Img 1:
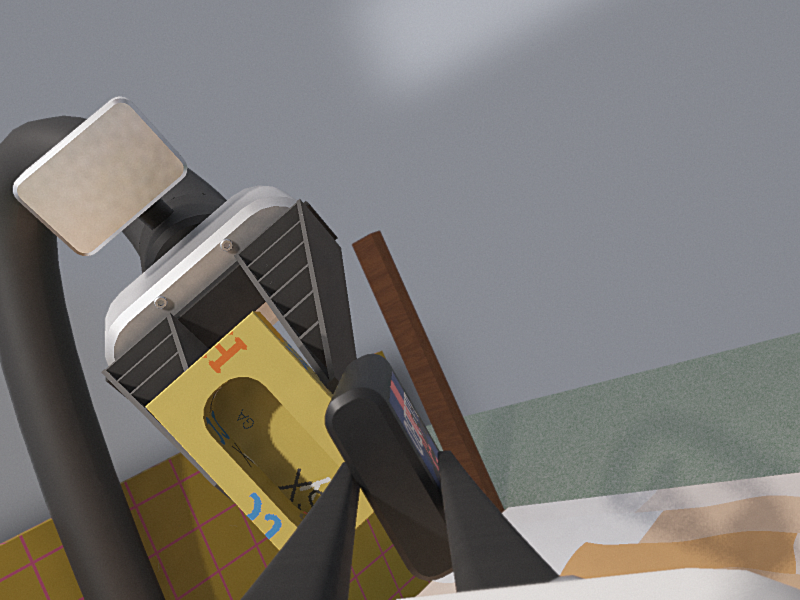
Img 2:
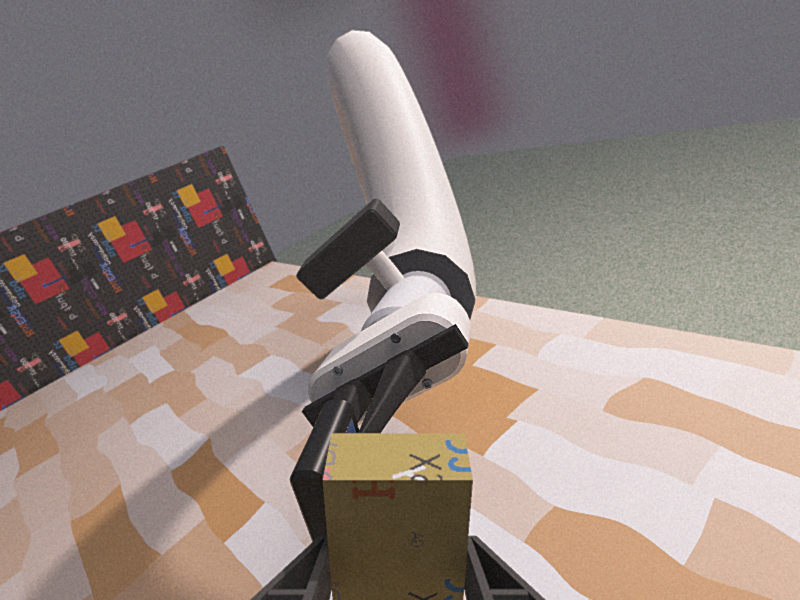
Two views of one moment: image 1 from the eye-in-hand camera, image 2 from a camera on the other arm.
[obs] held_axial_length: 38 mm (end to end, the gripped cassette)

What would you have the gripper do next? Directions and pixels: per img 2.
Swing the gripped cassette's back end 8° left, pivoting on its leading end. Twist it 12° counterclockwise, as seen from its back end. Shift the gripped cassette 24.0 mm right and 15.1 mm towards the camera. Then push it straight in.

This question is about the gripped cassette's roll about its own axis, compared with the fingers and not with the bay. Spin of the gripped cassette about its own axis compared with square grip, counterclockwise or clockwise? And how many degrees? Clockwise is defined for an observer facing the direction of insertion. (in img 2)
23° counterclockwise
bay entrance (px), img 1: (278, 453)
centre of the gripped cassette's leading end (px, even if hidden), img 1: (398, 427)
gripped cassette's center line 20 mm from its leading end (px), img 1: (397, 454)
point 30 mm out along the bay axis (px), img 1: (265, 485)
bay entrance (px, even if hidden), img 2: (403, 518)
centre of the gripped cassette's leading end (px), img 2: (318, 520)
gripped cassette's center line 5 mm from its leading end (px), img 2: (323, 507)
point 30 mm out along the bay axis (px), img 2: (402, 444)
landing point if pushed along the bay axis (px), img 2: (313, 551)
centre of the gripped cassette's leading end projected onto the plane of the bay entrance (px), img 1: (393, 419)

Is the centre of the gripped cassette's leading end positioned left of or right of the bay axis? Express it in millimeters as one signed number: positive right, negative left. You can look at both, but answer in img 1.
27.4

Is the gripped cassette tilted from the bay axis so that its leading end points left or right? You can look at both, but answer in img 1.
right

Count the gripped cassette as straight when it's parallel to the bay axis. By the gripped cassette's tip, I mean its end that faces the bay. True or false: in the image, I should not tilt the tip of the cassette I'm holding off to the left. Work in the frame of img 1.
False

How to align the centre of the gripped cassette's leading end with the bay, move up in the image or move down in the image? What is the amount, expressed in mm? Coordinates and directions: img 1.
7.6 mm down

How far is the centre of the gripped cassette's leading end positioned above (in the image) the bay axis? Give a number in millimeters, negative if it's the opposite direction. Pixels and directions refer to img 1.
7.6
